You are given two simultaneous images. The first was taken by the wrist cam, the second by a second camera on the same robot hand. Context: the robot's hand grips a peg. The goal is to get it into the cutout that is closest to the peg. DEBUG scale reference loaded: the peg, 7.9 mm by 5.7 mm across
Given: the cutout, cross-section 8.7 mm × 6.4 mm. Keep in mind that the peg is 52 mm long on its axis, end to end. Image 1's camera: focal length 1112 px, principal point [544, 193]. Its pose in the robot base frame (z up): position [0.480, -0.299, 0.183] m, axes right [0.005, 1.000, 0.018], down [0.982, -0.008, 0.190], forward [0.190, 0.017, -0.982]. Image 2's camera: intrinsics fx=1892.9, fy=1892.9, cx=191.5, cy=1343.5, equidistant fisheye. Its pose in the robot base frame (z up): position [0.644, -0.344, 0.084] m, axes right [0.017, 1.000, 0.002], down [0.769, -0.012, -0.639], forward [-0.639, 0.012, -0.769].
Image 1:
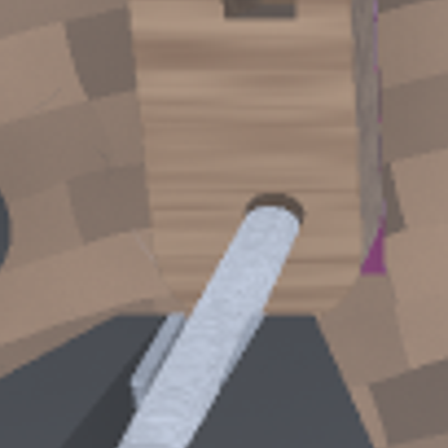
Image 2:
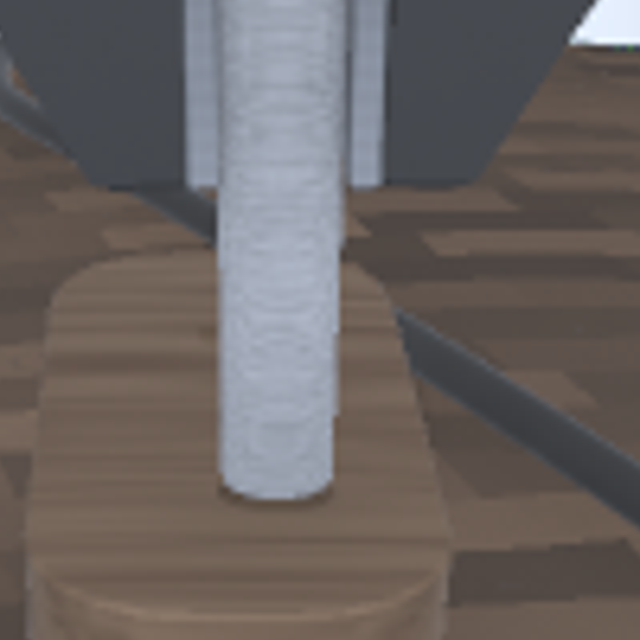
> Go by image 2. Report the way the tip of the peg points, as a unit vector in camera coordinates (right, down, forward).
[0.02, 0.42, 0.91]

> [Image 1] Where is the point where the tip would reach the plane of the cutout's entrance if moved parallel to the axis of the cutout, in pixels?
[274, 220]

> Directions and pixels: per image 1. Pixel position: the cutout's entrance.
[274, 213]

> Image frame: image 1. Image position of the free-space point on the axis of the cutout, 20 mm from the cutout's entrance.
[240, 257]

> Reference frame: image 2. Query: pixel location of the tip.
[277, 477]

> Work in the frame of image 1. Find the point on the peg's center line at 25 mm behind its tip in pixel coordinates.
[225, 316]

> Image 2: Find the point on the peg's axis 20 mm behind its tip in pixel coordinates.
[279, 249]

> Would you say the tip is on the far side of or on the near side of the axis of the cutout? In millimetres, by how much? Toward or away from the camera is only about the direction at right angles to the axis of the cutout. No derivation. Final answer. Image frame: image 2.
1 mm to the near side

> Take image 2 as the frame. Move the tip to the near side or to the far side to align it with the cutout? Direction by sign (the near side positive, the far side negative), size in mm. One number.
-1

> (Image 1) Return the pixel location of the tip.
[272, 223]

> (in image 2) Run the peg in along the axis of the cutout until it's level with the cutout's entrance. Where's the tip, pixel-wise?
[276, 497]

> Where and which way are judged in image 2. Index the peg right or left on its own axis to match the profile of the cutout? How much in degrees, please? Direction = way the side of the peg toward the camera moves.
0.0°

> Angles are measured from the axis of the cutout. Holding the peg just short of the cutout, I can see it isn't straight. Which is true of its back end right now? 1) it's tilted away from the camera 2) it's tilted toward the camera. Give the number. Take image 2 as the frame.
2

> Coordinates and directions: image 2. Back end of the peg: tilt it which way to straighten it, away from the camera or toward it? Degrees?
Away from the camera, 10.6°

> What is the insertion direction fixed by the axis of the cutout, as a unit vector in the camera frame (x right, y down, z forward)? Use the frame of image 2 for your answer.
[0.00, 0.58, 0.81]

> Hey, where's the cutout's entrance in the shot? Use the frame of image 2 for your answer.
[275, 491]

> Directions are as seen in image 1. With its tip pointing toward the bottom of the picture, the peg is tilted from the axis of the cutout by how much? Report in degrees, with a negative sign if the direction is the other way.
-10.6

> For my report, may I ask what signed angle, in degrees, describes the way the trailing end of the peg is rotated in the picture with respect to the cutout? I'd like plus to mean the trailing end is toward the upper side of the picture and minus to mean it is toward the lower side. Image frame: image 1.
-10.6°

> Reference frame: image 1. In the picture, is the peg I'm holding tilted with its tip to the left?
No

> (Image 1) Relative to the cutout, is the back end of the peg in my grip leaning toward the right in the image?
No
